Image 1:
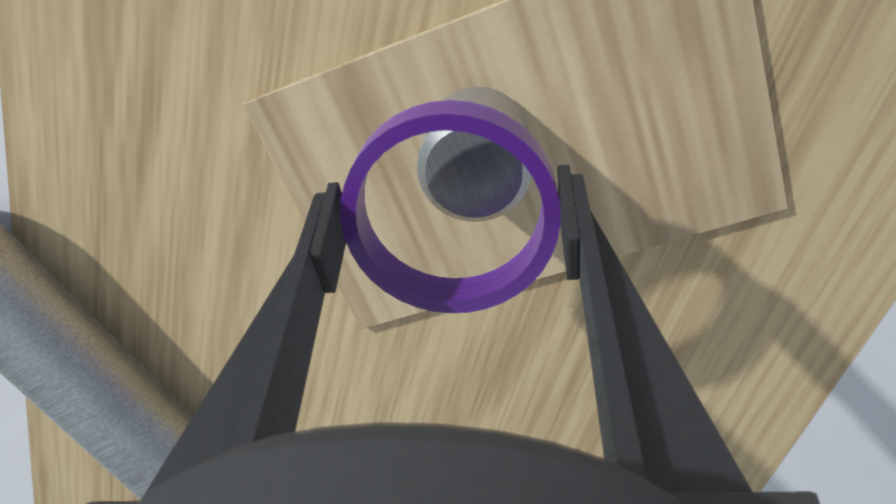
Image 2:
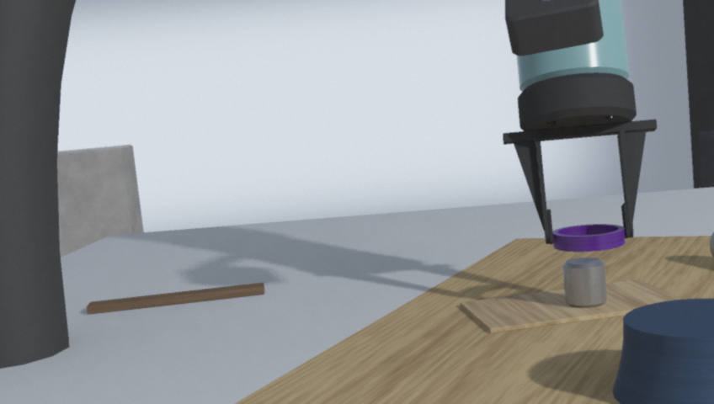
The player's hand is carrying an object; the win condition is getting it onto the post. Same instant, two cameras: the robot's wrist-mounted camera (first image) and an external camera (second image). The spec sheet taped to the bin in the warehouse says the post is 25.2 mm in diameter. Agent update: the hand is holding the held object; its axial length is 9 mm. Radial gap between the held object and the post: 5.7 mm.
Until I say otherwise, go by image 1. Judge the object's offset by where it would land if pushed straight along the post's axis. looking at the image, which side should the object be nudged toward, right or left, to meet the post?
right
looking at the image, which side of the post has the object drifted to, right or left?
left
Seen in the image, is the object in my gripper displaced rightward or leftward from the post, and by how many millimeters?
Leftward, 3.7 mm
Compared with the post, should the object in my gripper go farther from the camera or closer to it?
It should go closer to the camera.
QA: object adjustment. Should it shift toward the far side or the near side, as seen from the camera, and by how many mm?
Near side, 3.2 mm
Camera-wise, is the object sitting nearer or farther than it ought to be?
farther
